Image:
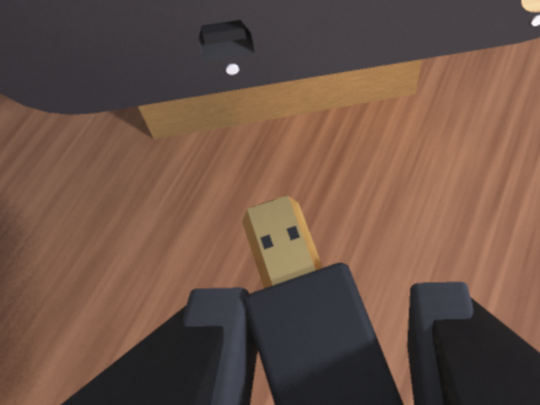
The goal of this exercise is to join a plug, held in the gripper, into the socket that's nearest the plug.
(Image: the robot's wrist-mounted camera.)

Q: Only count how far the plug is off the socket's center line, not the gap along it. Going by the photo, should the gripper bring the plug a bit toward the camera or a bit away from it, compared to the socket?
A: A bit toward the camera, 1.5 mm.
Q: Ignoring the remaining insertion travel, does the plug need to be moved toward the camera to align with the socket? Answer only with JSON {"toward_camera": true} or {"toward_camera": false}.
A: {"toward_camera": true}
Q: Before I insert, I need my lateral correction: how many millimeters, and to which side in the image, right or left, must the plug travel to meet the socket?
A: 1.8 mm, left
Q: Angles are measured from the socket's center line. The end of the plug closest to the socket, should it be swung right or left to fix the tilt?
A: It should be swung right.
